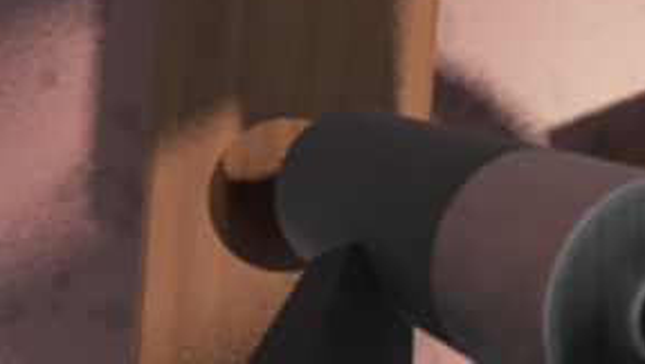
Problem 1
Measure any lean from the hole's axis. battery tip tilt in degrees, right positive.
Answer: -18
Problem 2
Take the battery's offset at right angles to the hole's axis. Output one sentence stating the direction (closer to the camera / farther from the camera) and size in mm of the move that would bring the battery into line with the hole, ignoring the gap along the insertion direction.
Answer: Move it 5 mm farther from the camera.
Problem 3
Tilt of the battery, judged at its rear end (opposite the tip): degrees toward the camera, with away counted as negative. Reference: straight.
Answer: 10°
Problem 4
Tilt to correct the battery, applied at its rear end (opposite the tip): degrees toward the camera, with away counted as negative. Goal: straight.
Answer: -10°
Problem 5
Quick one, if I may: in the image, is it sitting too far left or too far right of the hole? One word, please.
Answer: right
